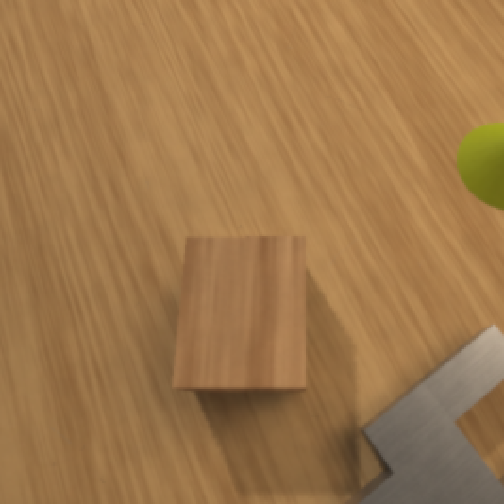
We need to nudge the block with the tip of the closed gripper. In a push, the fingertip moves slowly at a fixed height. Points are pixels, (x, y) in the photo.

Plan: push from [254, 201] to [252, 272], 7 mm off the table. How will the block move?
It slides along with almost no turn.
